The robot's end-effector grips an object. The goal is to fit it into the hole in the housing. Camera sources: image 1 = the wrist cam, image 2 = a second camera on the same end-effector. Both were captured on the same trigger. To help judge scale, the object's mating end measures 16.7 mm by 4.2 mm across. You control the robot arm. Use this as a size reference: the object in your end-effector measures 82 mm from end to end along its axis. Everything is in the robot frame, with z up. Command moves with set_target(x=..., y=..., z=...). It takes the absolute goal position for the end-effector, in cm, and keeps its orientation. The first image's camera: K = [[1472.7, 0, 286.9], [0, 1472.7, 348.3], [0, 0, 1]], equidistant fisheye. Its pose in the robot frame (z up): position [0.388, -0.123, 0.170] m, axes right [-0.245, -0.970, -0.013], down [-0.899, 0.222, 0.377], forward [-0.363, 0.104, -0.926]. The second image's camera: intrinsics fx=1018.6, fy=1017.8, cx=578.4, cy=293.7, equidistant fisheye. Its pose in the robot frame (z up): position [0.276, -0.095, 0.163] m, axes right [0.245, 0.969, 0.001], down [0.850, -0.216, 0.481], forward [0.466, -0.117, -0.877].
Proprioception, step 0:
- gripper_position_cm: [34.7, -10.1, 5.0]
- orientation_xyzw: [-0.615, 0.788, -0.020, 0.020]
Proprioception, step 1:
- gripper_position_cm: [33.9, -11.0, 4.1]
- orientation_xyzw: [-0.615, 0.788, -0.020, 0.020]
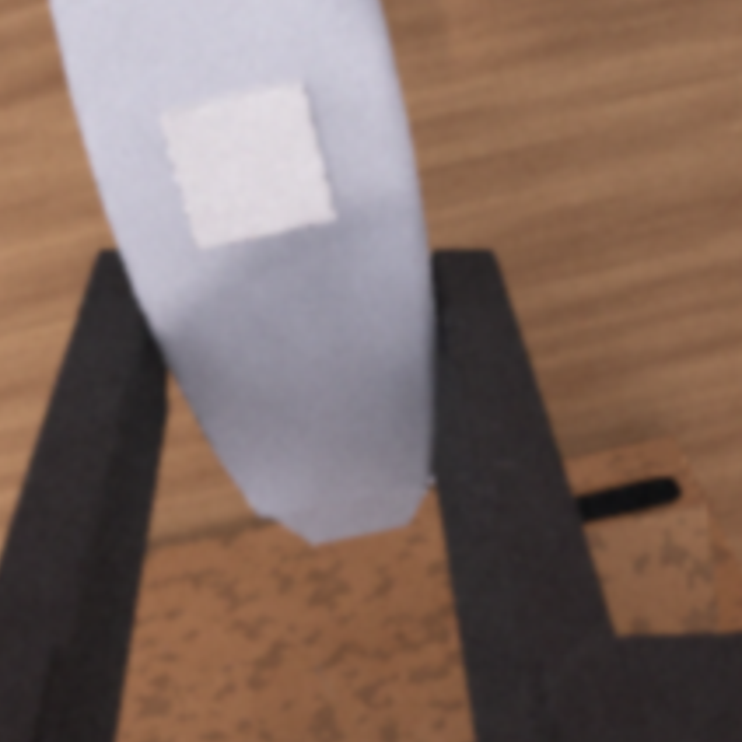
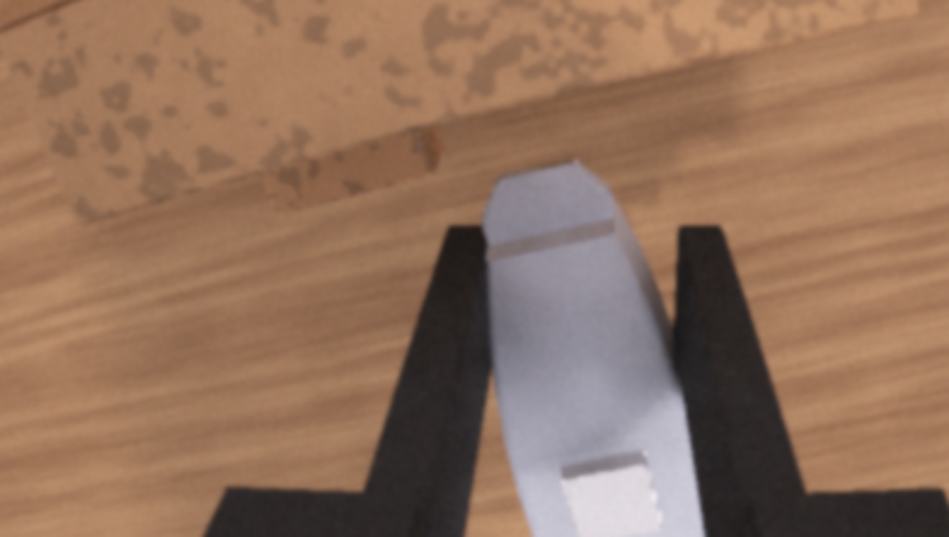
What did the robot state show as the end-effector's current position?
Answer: [33.9, -11.0, 4.1]
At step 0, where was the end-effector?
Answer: [34.7, -10.1, 5.0]
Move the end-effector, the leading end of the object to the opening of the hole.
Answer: set_target(x=33.5, y=-13.2, z=4.0)
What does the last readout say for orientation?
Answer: [-0.615, 0.788, -0.020, 0.020]
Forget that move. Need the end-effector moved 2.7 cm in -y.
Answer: set_target(x=33.9, y=-13.7, z=4.1)
